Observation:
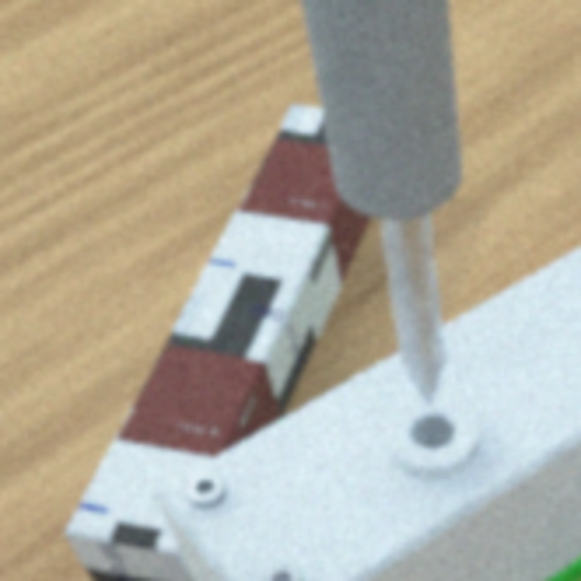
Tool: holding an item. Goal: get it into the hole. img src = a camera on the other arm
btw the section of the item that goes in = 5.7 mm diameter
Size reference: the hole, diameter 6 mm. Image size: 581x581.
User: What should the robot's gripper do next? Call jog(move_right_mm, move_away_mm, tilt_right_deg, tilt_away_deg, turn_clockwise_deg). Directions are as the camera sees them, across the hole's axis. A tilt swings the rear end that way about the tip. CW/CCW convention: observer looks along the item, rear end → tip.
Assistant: jog(0.0, 0.0, 0, 0, 0)
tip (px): (429, 404)
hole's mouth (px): (433, 430)
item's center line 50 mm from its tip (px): (385, 77)
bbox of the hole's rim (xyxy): [411, 413, 454, 447]
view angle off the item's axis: 41°
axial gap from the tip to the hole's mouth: 5.5 mm
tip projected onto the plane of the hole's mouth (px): (433, 430)
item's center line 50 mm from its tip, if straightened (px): (385, 77)
